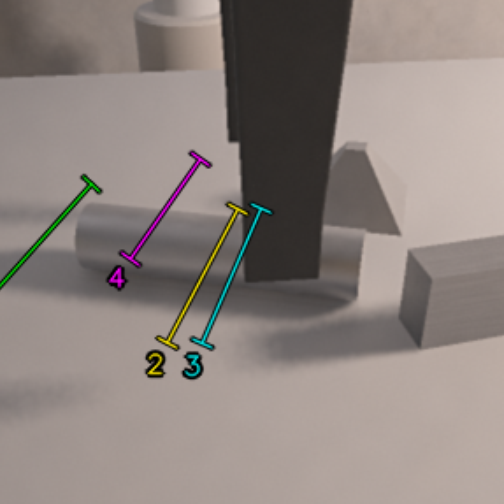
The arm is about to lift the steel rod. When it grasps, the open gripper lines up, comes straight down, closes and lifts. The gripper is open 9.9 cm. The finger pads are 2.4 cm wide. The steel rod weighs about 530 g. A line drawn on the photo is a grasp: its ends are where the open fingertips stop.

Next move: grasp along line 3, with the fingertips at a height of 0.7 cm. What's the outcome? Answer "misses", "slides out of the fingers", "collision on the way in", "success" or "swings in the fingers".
success
